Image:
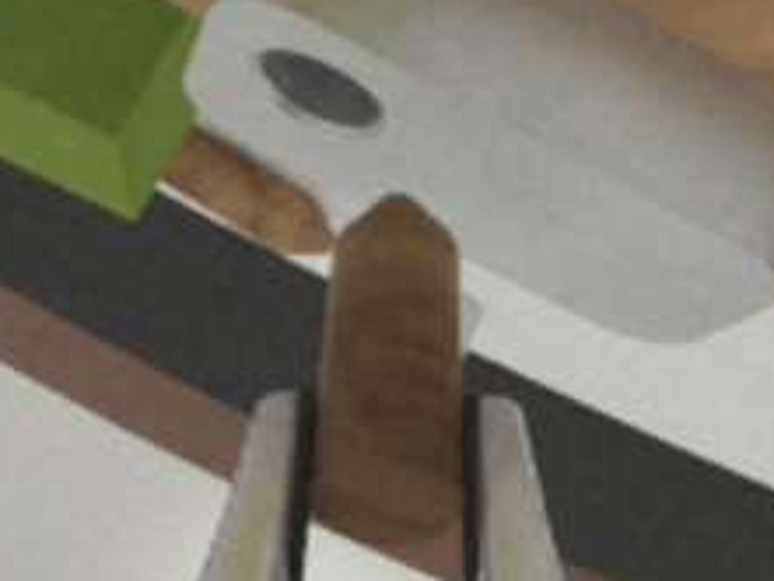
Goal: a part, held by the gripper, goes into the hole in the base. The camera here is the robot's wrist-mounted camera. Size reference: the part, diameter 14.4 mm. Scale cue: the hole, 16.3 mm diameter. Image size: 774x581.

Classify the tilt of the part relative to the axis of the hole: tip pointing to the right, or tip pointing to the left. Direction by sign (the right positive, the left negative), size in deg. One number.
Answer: -13
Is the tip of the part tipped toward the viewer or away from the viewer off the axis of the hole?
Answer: away
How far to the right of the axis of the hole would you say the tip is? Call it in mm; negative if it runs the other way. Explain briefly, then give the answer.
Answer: Tip at [397, 208], hole at [316, 96]
Gap along the axis ≈ 9.2 mm
Pushed straight in, it lands at [427, 144]
Its miss has a component of 121.0 px to the right
Scale that way ≈ 8.29 px/mm
Offset = 121.0 / 8.29 = 14.6 mm
Answer: 14.6
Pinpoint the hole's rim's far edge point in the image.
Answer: [306, 121]
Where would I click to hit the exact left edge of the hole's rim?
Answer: [256, 66]
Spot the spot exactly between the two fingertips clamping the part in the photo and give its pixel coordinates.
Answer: [389, 412]
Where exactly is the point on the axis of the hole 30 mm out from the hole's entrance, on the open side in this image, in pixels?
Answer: [205, 308]
